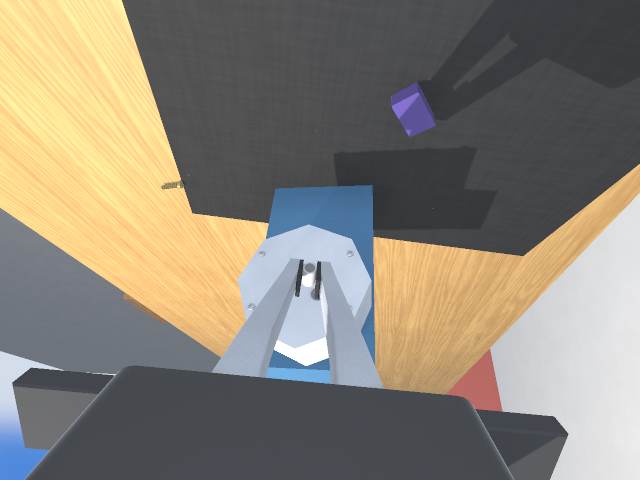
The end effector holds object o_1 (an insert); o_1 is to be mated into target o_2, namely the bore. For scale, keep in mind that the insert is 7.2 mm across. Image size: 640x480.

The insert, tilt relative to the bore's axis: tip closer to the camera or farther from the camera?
farther

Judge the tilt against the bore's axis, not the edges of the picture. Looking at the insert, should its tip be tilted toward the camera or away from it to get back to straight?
toward

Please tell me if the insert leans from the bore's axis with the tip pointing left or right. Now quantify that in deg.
left, 11.0°
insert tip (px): (308,281)
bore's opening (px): (317,293)
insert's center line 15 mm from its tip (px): (309,268)
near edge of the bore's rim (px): (319,299)
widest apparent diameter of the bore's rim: 14 px
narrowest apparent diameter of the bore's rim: 13 px
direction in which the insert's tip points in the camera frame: [-0.07, 0.54, 0.84]
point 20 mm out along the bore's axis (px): (312,277)
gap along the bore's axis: 17.2 mm
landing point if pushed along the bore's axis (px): (313,294)
